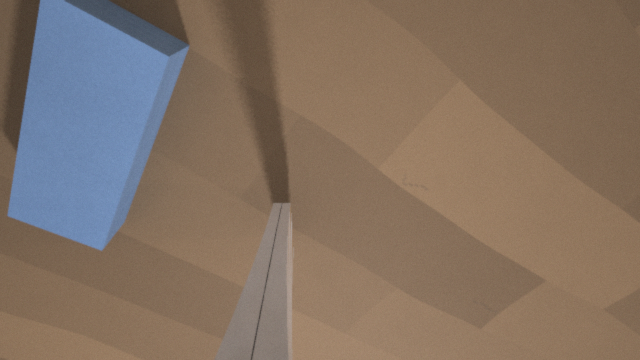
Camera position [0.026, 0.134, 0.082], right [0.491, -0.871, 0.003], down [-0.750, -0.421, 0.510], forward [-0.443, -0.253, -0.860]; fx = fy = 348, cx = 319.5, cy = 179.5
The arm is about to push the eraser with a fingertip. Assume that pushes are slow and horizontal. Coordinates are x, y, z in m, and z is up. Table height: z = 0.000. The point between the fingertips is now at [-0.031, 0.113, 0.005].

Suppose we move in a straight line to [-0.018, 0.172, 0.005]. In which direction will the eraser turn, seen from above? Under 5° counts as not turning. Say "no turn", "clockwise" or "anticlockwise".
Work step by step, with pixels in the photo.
The push goes from [284, 225] to [68, 79].
In the photo, it goes mostly left.
The center of mass is at [93, 135]. Projected to the push's height, it's at [96, 132].
The push's line passes above the center of mass.
Pushing left, above the center of mass, turns it counterclockwise.
Answer: anticlockwise

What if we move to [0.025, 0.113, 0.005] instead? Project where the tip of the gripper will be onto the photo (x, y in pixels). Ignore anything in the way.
[405, 37]
